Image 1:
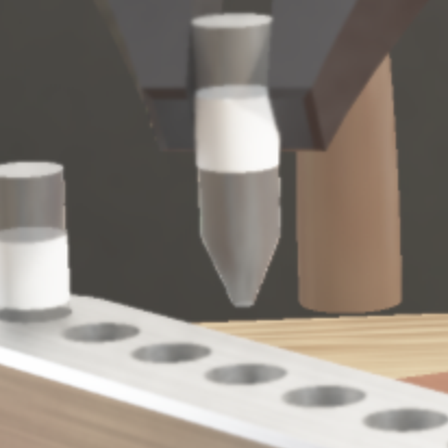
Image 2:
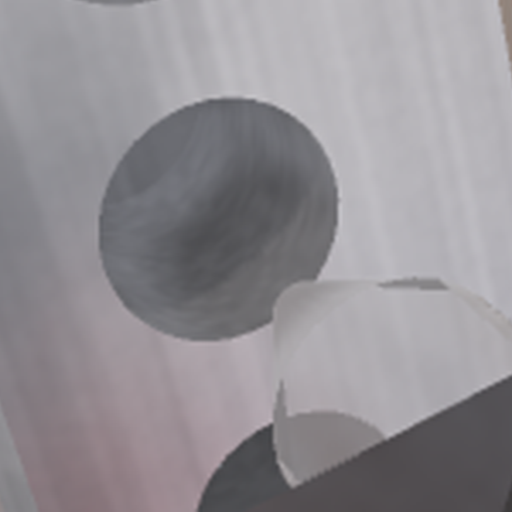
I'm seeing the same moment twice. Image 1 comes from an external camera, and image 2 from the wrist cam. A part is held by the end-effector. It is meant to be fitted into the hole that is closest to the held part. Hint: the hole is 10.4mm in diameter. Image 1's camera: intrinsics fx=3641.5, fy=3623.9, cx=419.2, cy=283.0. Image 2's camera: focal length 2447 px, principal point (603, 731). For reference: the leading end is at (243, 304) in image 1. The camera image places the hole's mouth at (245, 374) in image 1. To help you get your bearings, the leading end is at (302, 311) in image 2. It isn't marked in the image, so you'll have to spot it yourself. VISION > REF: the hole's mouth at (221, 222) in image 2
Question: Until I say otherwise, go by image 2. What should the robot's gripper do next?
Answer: It's lined up and straight, so push it straight in.
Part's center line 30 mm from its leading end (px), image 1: (234, 61)
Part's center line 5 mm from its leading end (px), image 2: (356, 363)
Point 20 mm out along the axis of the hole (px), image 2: (433, 428)
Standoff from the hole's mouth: 8.8 mm
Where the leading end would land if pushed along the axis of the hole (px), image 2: (217, 228)
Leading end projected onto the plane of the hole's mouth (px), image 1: (245, 373)
